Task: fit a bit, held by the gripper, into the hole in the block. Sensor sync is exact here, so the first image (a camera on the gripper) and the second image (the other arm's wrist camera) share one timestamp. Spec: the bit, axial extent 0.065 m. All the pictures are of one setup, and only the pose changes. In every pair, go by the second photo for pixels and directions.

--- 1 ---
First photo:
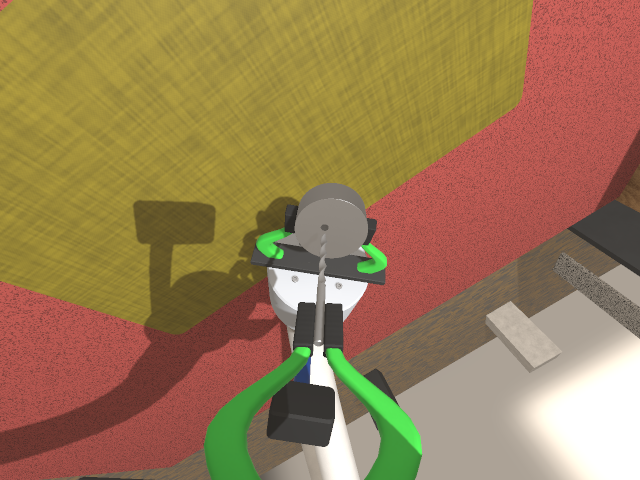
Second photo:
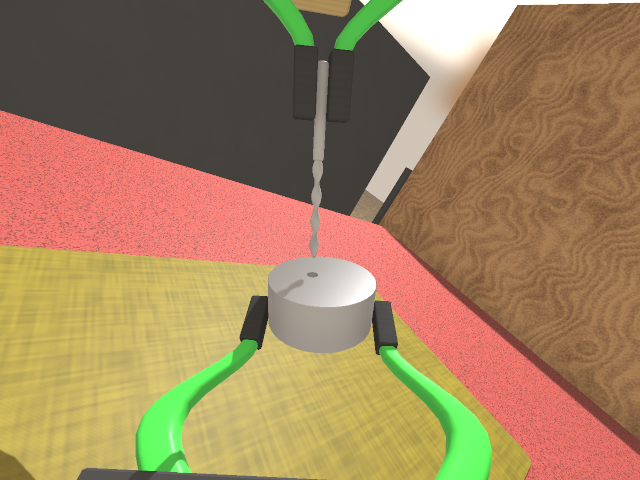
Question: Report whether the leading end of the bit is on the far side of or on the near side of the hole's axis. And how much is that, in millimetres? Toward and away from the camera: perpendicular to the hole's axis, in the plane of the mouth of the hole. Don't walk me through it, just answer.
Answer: 0.0 mm

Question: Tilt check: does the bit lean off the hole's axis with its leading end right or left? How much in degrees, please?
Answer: 0°

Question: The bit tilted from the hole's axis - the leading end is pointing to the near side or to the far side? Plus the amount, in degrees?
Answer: 0°

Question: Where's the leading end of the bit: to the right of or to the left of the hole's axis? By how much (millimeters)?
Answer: 0.0 mm
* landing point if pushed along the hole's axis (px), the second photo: (312, 274)

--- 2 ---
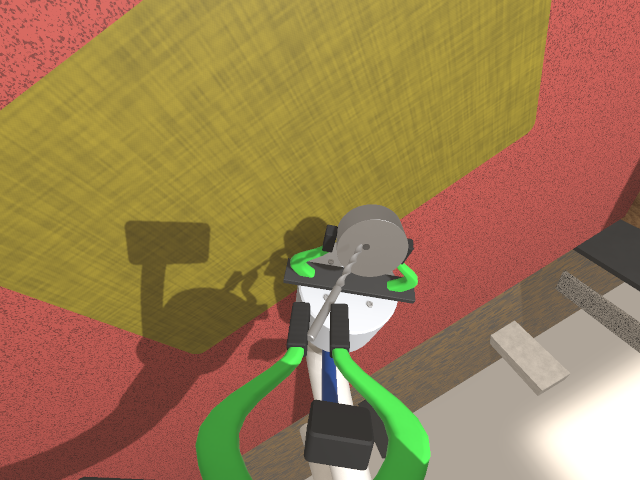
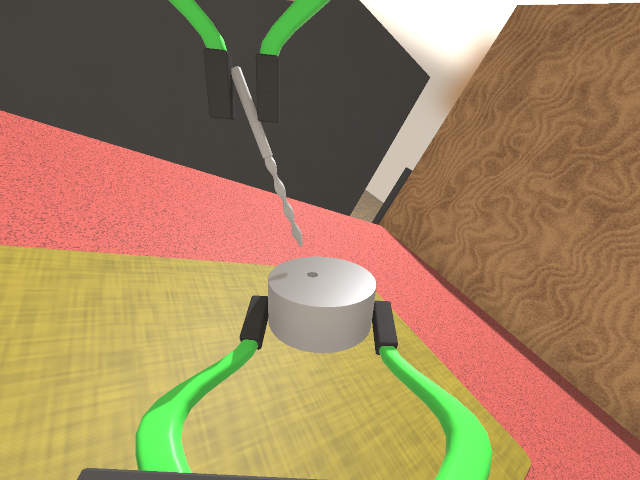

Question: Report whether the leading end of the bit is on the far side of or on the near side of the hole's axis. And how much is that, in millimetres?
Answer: far side, 6.8 mm

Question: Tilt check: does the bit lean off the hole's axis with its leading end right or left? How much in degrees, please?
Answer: right, 21°

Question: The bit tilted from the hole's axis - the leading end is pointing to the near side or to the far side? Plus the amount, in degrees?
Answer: far side, 1°

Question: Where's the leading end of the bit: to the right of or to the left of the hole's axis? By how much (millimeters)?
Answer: left, 5.1 mm
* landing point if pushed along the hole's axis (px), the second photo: (300, 266)

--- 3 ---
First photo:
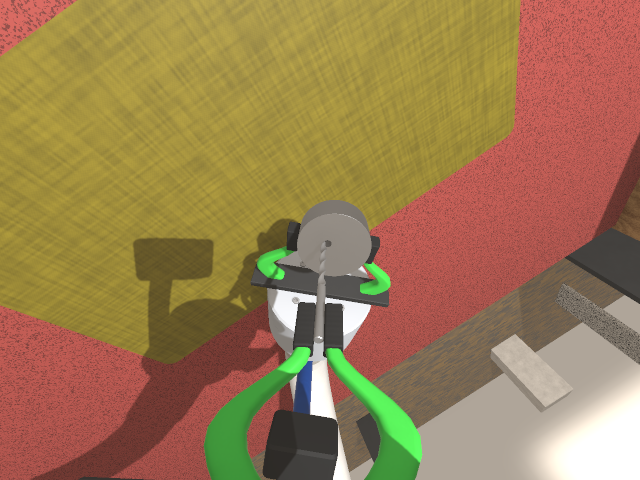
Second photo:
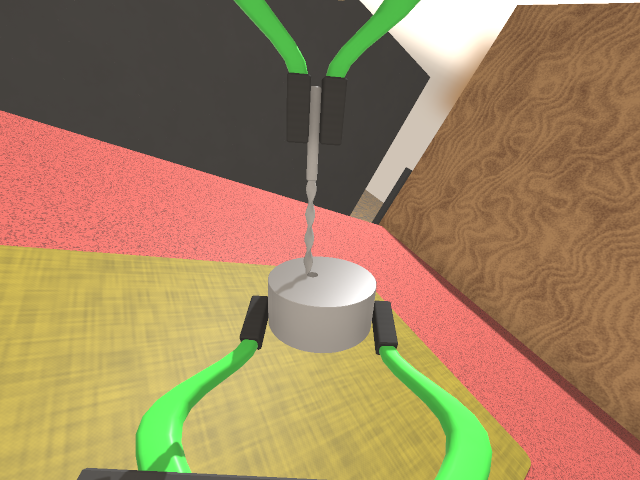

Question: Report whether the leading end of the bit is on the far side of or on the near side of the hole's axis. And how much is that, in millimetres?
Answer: far side, 0.1 mm

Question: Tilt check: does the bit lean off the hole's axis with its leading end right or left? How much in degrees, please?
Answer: 0°

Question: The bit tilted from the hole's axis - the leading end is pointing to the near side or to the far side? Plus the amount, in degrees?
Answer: 0°

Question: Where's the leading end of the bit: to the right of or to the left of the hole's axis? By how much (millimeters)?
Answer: left, 1.9 mm
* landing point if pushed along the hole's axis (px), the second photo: (307, 274)

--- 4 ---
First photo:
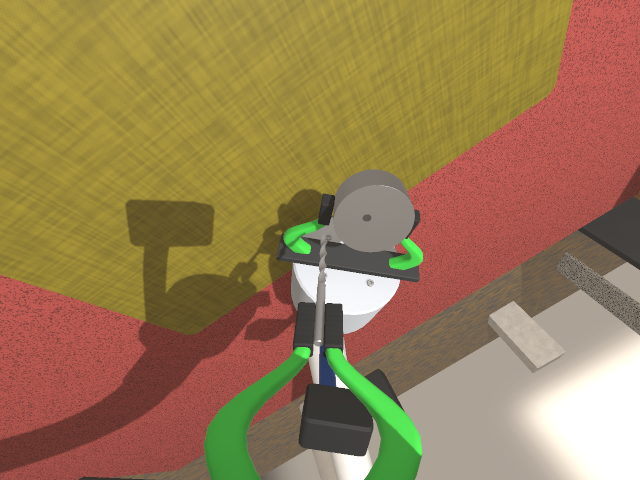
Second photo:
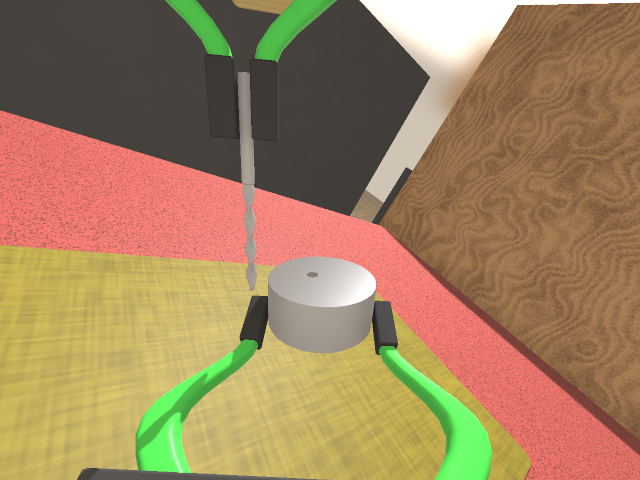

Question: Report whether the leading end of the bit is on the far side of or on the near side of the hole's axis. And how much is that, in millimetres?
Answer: near side, 11.7 mm

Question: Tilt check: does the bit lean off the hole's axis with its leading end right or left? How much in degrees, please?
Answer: 0°

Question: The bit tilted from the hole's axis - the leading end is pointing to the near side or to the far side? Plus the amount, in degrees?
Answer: 0°

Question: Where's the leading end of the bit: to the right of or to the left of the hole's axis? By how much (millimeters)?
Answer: left, 22.0 mm
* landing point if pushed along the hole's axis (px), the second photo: (251, 290)
